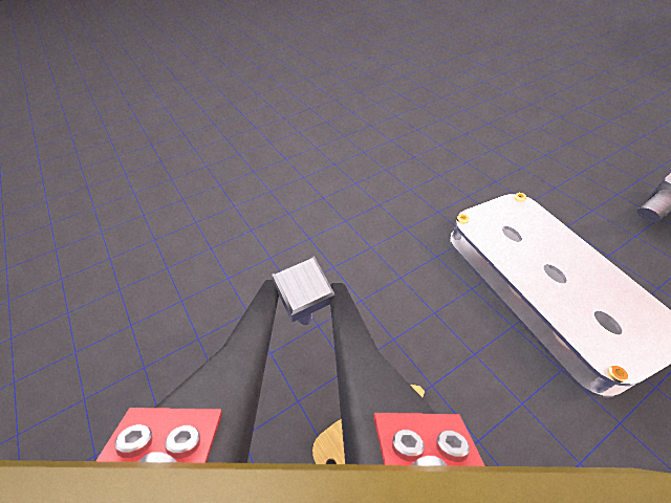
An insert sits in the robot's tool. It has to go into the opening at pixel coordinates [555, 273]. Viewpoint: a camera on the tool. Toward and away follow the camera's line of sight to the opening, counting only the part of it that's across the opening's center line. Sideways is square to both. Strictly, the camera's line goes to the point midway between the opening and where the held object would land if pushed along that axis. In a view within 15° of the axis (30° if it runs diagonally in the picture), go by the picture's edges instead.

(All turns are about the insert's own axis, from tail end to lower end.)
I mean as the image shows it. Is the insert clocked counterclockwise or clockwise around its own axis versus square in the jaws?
counterclockwise
